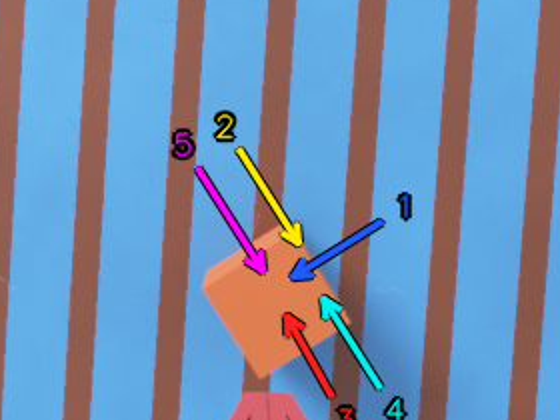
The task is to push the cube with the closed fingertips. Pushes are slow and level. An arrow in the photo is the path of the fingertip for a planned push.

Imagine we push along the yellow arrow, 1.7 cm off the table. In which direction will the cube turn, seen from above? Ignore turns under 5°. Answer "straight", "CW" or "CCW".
CW
